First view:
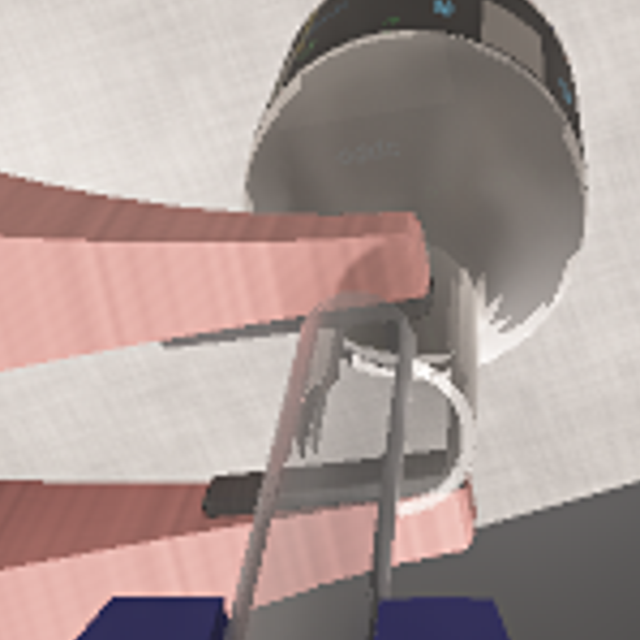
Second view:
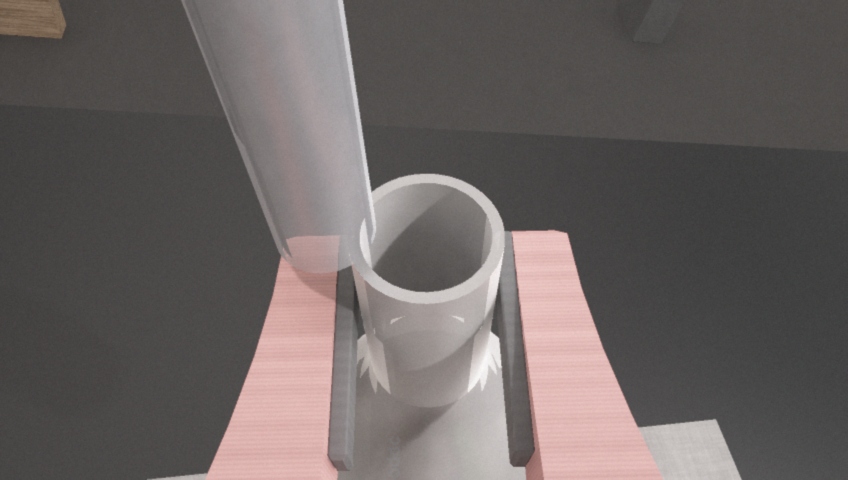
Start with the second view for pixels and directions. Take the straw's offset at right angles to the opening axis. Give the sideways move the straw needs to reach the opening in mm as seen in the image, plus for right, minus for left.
+10.8 mm
